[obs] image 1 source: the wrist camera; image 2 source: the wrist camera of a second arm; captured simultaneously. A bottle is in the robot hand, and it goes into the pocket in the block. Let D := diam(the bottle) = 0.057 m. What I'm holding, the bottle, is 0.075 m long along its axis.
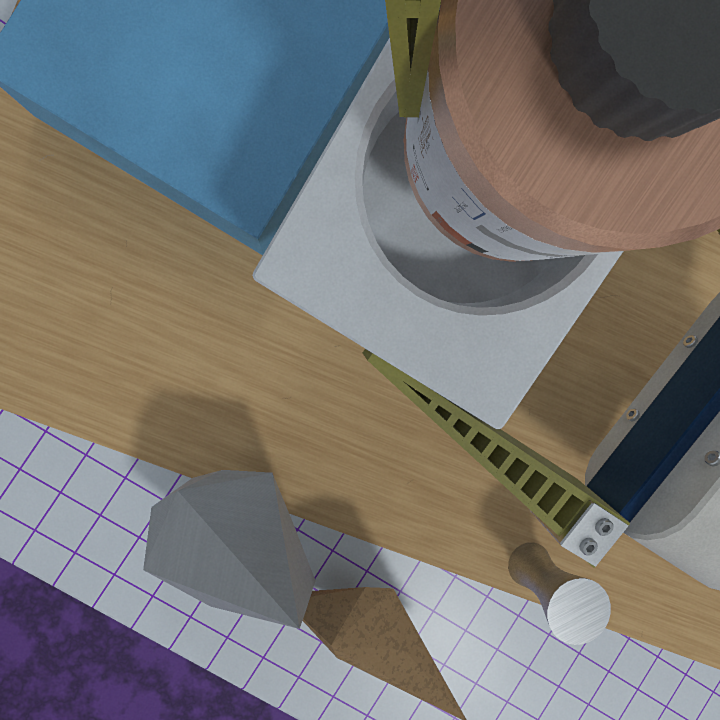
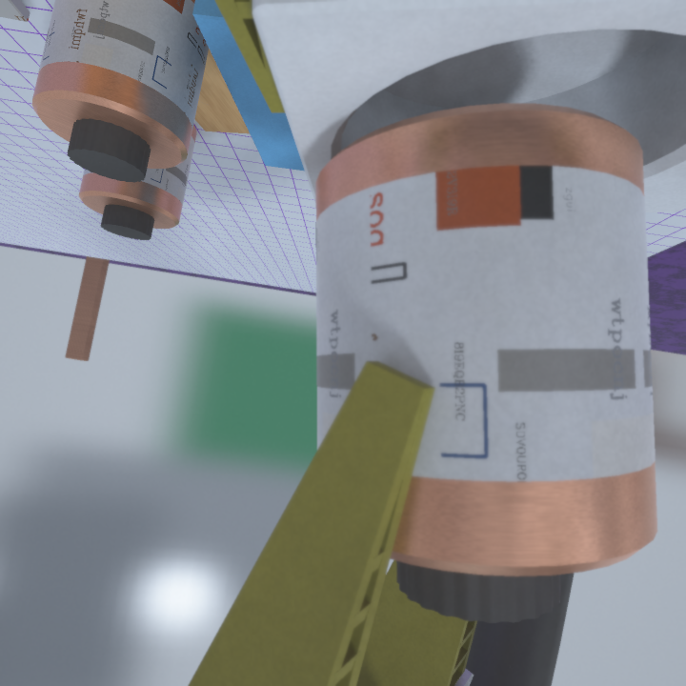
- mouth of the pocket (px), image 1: [489, 180]
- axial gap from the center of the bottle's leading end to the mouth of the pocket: 4.5 mm

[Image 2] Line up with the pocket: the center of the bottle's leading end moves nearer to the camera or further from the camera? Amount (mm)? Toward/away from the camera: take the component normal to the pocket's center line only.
further, 2.9 mm

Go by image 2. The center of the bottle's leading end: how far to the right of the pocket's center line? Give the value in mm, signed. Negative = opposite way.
-8.9
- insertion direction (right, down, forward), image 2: [-0.01, -1.00, 0.05]
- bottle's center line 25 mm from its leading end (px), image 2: [469, 309]
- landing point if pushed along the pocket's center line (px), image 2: [466, 153]
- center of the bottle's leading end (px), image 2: [466, 177]
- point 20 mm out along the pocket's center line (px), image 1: [511, 164]
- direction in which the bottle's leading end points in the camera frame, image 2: [-0.01, -1.00, 0.05]
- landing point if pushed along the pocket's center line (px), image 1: [512, 149]
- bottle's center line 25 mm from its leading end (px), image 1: [553, 114]
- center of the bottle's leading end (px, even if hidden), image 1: [517, 145]
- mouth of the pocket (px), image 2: [515, 153]
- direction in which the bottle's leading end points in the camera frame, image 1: [0.00, -0.16, 0.99]

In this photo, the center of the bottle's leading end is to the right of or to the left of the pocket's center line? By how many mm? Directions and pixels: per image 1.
right, 5.5 mm

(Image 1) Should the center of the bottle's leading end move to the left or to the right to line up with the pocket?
left
